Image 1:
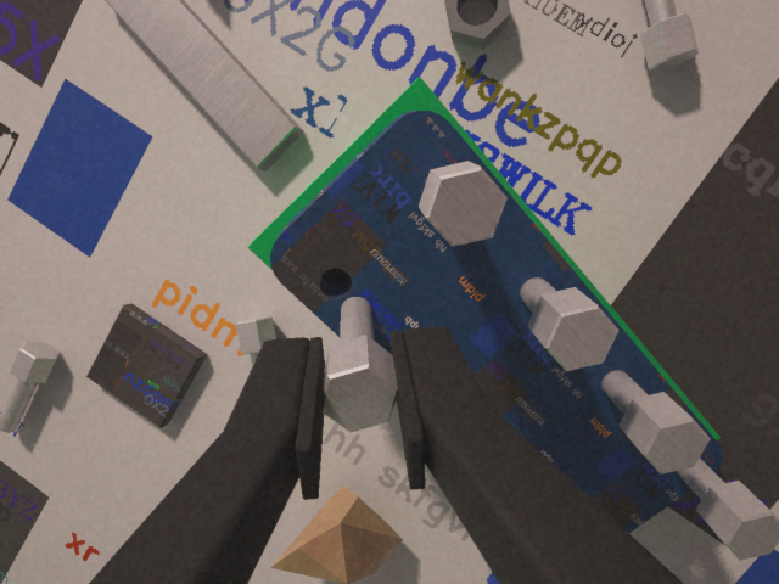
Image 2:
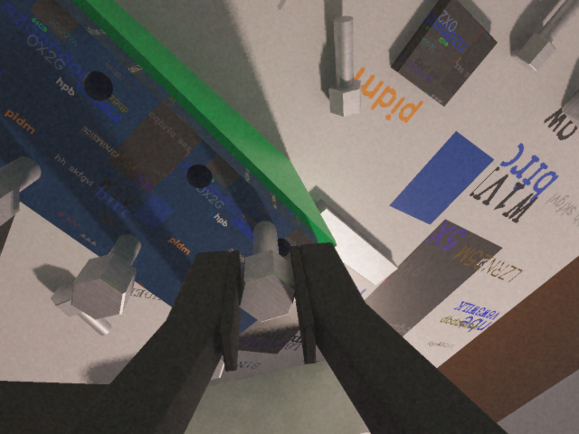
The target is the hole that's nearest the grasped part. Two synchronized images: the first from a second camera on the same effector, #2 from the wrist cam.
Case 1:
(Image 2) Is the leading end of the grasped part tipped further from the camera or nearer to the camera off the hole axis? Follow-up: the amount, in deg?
4 degrees further
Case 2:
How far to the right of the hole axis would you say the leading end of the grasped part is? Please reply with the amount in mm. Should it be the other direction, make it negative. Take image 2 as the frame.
-4.3
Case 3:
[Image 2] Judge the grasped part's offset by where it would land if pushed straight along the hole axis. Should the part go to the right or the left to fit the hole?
It should go to the right.
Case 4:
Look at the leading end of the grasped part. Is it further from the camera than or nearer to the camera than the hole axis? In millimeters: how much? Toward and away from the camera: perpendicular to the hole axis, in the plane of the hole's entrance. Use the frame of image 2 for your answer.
7.2 mm nearer
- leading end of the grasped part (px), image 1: (356, 310)
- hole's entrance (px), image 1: (335, 283)
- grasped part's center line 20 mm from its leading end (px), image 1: (357, 351)
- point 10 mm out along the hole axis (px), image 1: (334, 298)
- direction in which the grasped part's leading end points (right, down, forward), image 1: [-0.07, -0.39, 0.92]
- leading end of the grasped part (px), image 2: (265, 231)
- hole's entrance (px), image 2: (279, 248)
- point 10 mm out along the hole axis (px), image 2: (281, 264)
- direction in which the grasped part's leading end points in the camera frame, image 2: [-0.07, -0.39, 0.92]
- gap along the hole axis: 0.4 mm
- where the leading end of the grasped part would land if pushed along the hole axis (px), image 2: (264, 230)
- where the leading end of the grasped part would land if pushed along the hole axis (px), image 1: (356, 310)
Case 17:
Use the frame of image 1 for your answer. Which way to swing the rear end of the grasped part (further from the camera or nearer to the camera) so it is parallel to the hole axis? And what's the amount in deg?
4 degrees nearer
